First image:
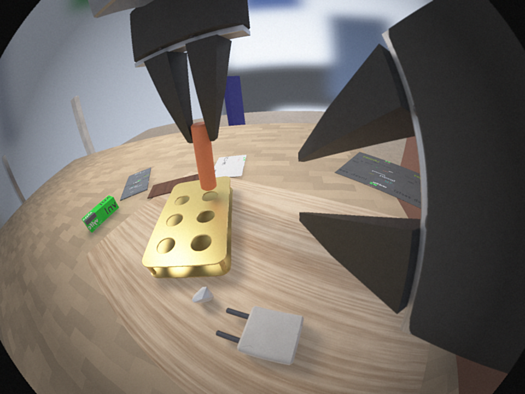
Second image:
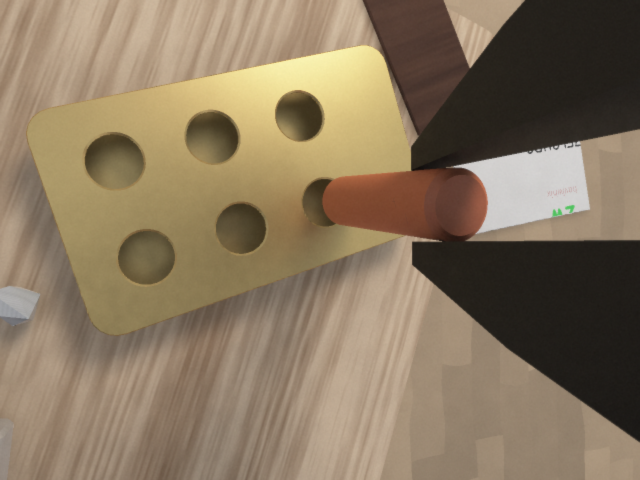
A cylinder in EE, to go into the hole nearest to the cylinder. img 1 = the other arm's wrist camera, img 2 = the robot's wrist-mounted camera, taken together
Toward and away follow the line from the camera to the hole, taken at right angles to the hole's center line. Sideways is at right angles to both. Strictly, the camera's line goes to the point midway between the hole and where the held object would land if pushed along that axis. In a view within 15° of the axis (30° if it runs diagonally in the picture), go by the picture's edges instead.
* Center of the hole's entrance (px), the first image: (209, 195)
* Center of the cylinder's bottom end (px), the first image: (209, 187)
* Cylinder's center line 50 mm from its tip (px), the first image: (203, 148)
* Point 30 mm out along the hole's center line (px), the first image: (203, 174)
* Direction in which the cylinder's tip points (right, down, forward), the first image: [-0.02, 0.80, 0.59]
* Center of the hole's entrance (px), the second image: (325, 202)
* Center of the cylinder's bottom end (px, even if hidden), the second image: (343, 200)
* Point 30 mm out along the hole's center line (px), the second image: (354, 195)
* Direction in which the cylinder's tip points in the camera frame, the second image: [-0.34, -0.09, 0.94]
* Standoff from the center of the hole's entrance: 9.8 mm
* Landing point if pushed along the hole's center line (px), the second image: (334, 202)
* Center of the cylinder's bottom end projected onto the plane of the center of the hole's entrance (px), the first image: (210, 194)

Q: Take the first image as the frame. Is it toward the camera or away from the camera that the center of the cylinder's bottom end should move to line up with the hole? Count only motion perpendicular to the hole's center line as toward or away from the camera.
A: Toward

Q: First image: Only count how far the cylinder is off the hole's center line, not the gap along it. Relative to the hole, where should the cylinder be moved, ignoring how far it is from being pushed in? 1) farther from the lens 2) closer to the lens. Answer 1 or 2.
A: 2

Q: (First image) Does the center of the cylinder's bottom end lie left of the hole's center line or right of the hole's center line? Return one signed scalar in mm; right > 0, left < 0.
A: 2.2

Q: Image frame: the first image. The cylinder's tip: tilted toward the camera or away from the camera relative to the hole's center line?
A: Away

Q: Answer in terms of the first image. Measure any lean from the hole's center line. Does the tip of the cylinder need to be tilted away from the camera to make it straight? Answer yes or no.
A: no

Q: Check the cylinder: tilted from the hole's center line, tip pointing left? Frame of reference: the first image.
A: Yes
